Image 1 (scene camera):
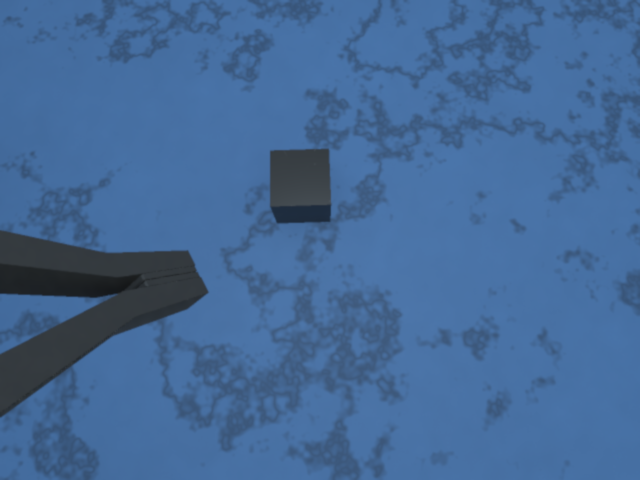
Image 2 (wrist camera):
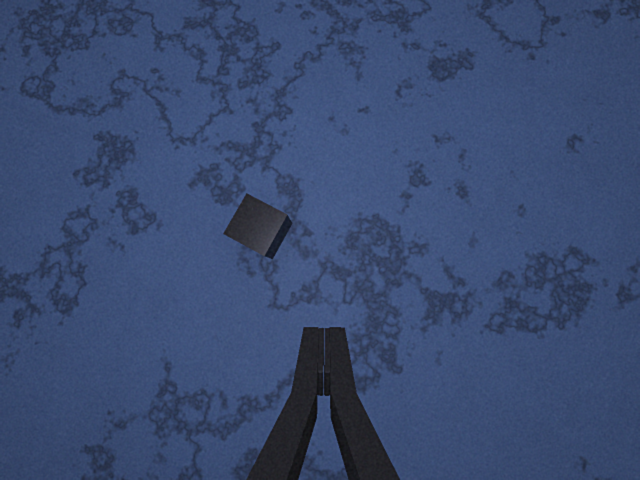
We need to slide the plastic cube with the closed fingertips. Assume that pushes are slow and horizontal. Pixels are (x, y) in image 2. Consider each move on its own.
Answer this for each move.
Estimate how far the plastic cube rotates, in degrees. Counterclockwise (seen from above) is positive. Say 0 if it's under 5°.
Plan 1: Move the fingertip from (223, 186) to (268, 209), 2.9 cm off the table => -48
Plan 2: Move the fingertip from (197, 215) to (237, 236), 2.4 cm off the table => 27
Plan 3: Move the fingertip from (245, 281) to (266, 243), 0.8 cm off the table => 27
